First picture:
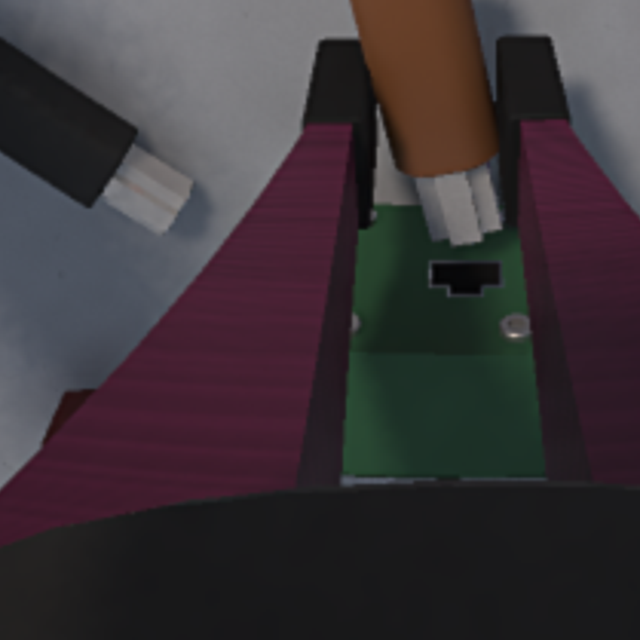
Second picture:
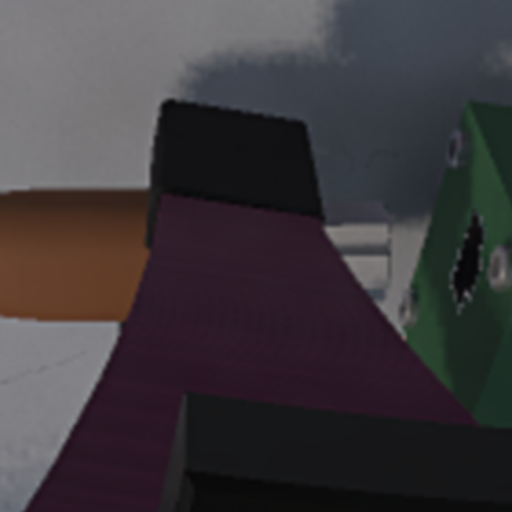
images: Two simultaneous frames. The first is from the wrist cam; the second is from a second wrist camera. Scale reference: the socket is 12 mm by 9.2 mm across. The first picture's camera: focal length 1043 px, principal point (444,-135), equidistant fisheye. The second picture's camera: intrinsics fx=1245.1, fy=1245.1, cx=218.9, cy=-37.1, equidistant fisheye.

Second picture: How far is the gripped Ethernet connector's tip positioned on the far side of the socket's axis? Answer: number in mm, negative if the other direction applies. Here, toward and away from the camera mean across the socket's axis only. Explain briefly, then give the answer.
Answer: The second picture: tip at (385,250), socket at (467,258)
The first picture: tip at (466,224), socket at (466,274)
Let g be the gap along the axis, d the offset away from the second picture's camera, and s the offset downward in the second picture
s ≈ 0.4 mm
In the second picture it looks 10.9 mm out along the axis: 0.95 g + 0.3 d = 10.9
In the first picture it looks 0.1 mm across the axis (right is positive): -0.5 d - 0.86 s = 0.1
Solving: g = 11.8 mm, d = -0.9 mm
So: -0.9

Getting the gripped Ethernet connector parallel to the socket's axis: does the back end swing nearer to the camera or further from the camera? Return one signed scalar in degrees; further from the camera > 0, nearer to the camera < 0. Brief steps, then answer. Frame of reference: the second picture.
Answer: If it were straight, the gripped Ethernet connector would be seen about 76° from end-on
It's seen about 81° from end-on
Its back end leans 81 - 76 = 5° further from the camera, so its tip points nearer to the camera
So: -5

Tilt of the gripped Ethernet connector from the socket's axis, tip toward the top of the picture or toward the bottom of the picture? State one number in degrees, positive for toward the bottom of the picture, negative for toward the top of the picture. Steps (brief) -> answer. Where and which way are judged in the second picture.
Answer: Tip at (385,250)
50 mm back along its center line: (4,254)
If it were straight, that would be at (6,190)
The difference has a component of 64.8 px toward the bottom of the picture
At about 7.64 px/mm, that's 64.8 / 7.64 = 8.5 mm
Its back end leans asin(8.5 / 50) = 10° that way, so its tip points toward the top of the picture
So: -10
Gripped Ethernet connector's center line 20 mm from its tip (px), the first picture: (441,126)
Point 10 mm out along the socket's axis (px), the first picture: (465,229)
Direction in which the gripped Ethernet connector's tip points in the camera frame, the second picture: [1.00, -0.01, 0.02]
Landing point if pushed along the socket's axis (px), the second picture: (469,261)
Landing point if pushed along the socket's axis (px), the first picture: (466,277)

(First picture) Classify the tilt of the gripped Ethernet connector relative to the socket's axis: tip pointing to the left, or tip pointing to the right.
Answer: Right

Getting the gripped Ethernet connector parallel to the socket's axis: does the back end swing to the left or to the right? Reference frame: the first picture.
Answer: Right
